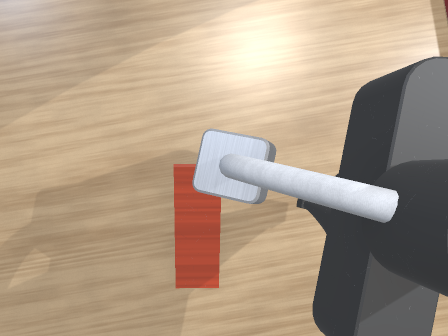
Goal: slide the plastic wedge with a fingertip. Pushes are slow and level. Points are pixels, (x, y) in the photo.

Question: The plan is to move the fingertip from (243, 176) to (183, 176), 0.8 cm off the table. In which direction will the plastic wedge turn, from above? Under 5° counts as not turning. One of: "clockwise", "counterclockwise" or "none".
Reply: counterclockwise
